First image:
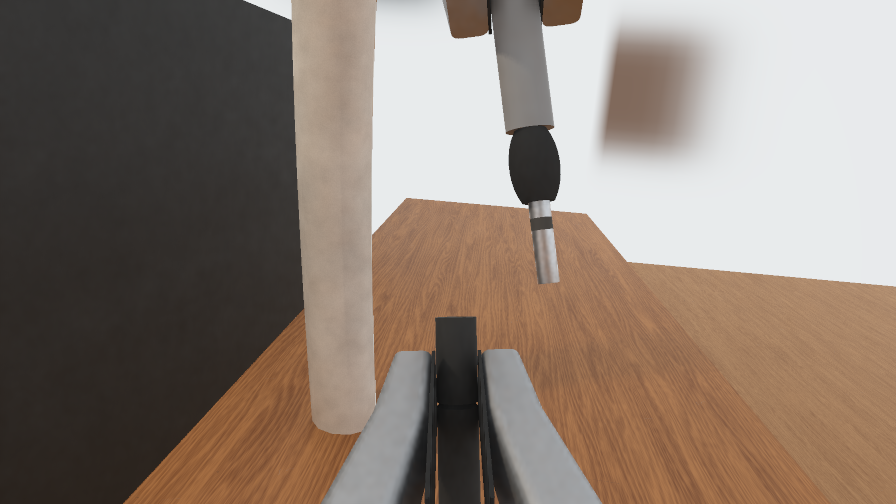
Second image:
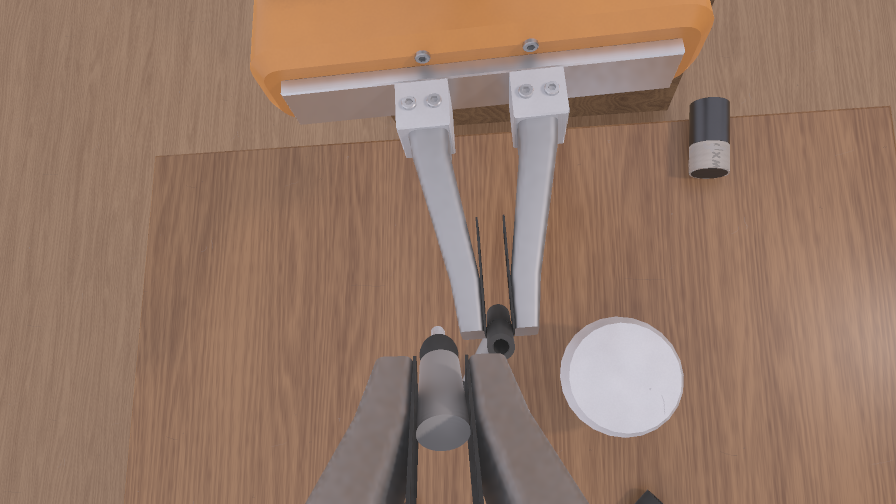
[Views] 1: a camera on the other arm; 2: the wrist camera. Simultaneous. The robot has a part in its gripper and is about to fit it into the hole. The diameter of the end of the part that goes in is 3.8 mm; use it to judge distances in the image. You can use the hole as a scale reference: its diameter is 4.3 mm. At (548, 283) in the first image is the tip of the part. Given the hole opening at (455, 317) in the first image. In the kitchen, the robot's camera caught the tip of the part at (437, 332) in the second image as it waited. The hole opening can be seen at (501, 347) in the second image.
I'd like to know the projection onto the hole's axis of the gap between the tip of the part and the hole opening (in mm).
6 mm
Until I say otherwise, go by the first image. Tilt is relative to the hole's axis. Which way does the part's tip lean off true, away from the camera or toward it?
Away
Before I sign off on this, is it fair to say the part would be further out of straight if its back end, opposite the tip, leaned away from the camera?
No
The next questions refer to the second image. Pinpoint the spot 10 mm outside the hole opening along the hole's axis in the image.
(502, 358)
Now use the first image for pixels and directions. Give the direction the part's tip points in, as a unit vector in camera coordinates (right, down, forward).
[0.11, 0.99, -0.05]
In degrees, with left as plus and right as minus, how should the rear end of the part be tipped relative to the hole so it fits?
-5°
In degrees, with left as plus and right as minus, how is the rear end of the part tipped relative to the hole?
+5°
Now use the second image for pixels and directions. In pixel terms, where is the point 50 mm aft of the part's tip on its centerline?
(441, 400)
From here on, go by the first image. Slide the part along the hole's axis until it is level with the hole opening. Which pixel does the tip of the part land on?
(549, 316)
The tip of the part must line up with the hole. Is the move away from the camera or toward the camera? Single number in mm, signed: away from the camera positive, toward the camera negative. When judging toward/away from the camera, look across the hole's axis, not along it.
6
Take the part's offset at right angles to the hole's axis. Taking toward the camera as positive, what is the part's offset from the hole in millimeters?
6 mm
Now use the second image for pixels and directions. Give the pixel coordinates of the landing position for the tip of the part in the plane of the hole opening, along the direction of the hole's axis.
(439, 327)
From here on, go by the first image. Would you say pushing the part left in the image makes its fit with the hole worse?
No
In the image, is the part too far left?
No
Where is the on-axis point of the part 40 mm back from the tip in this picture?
(520, 56)
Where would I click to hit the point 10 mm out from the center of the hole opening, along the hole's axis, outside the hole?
(454, 262)
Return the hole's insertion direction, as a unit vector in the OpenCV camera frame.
[0.02, 1.00, -0.07]
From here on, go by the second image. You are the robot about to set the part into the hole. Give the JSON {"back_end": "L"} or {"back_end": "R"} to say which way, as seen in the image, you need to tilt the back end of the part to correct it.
{"back_end": "L"}
